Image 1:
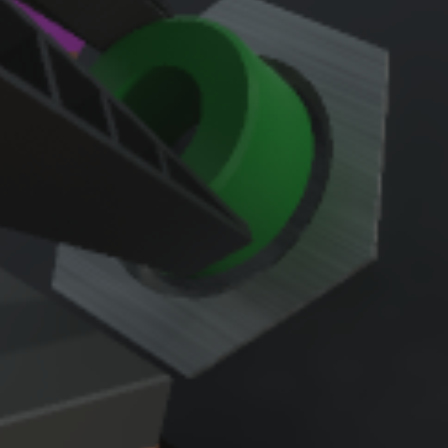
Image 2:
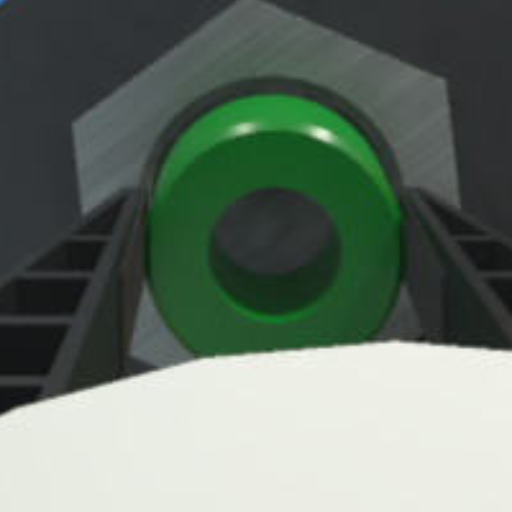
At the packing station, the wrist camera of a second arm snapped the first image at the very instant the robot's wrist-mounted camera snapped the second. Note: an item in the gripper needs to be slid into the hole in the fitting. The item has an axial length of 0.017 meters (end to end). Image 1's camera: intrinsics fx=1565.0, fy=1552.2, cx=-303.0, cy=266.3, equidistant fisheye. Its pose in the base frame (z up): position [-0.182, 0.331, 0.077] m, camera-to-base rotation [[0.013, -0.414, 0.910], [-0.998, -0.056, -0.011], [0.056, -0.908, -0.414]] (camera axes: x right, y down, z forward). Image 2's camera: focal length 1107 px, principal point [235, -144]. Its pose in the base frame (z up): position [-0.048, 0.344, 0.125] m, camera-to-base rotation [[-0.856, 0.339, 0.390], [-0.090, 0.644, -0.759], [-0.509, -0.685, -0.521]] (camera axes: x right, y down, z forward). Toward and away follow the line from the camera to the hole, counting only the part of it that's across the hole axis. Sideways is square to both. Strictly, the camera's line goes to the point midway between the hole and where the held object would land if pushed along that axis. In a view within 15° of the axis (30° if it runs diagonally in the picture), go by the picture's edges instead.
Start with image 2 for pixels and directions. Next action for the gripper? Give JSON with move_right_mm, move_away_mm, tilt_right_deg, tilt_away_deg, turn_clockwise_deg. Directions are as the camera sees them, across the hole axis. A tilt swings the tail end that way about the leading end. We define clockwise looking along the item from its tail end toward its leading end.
{"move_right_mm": 0.0, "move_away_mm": 0.0, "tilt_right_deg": 0, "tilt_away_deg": 0, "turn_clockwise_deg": 0}
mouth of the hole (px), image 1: [214, 173]
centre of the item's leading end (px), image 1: [210, 170]
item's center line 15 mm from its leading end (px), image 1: [157, 127]
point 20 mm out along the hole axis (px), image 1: [142, 116]
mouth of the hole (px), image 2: [271, 211]
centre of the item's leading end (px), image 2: [271, 213]
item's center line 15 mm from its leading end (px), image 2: [274, 249]
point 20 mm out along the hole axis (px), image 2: [275, 259]
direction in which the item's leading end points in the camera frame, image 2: [0.01, 0.01, 1.00]
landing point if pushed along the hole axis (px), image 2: [271, 211]
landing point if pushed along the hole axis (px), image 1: [214, 173]
